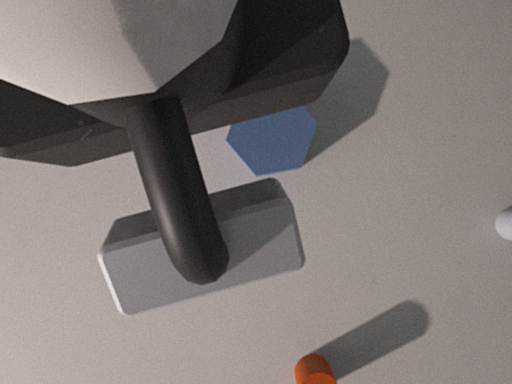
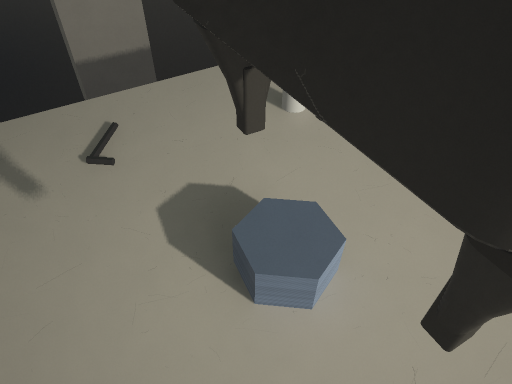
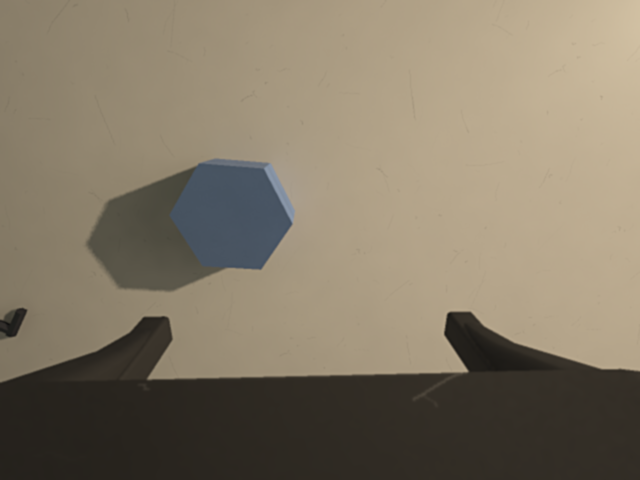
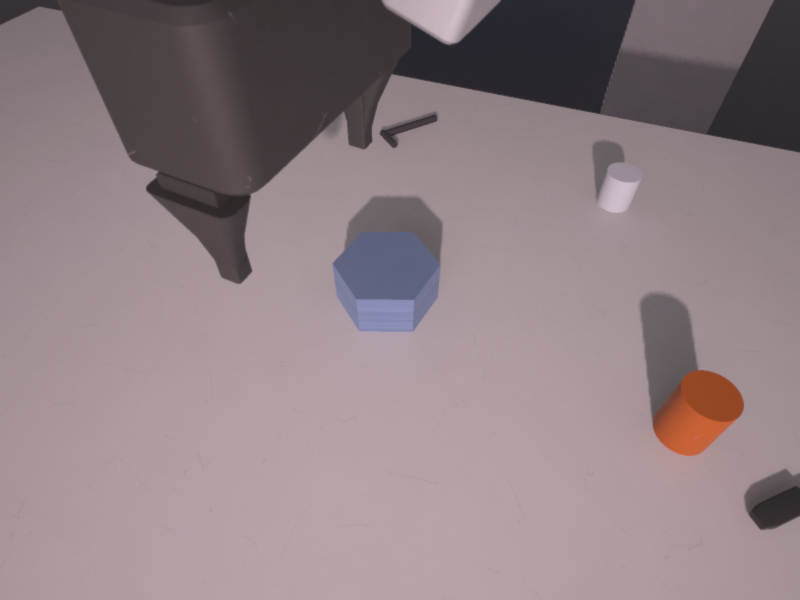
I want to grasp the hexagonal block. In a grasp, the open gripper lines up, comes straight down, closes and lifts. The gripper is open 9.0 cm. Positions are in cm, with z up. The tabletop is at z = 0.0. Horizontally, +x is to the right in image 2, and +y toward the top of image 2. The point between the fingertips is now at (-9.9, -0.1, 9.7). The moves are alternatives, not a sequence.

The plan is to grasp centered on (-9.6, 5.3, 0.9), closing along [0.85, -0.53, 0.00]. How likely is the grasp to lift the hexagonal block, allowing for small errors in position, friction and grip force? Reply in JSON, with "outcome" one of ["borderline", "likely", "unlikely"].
{"outcome": "likely"}

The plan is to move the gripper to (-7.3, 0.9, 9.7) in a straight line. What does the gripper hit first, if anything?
Nothing

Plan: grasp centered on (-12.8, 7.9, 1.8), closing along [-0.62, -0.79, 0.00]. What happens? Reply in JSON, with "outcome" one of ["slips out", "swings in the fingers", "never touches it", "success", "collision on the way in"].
{"outcome": "never touches it"}

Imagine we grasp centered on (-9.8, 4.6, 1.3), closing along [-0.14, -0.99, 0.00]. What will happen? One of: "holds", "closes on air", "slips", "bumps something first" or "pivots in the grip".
holds

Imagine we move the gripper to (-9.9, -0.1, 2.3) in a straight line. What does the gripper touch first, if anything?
The hexagonal block

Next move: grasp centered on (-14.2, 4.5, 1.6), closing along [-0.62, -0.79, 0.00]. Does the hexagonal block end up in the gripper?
No.

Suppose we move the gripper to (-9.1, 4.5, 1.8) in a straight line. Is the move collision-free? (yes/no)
yes

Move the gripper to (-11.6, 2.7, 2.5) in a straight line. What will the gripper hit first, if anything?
Nothing
